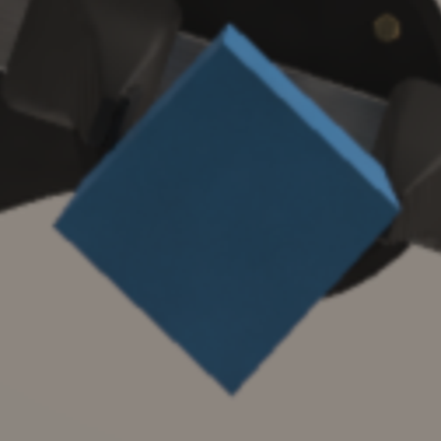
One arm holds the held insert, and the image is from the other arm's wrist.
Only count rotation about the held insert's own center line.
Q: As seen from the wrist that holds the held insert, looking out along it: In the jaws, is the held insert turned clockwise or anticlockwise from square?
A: Anticlockwise
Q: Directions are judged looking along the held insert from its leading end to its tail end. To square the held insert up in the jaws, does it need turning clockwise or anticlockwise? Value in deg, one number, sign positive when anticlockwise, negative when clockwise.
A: 25
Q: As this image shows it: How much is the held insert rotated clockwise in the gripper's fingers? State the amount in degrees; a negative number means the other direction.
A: 25
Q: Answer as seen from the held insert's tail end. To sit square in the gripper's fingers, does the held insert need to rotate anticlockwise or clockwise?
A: Clockwise
